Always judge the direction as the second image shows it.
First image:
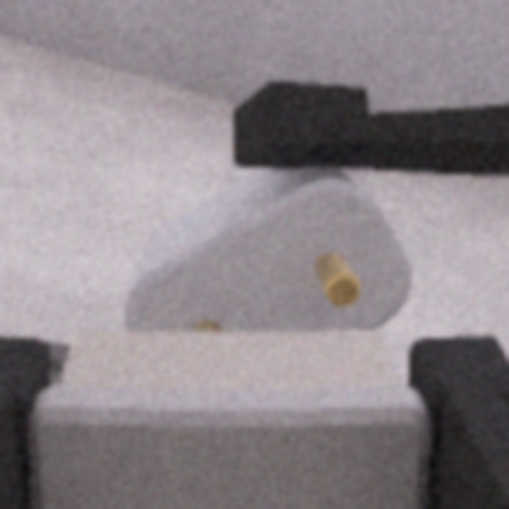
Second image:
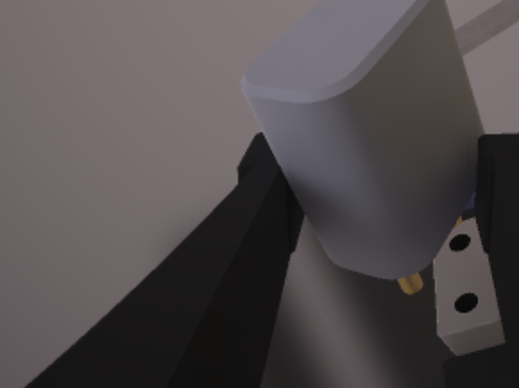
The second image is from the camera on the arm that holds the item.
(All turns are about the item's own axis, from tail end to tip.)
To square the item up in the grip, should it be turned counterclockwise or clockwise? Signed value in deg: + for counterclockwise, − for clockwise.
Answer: 30
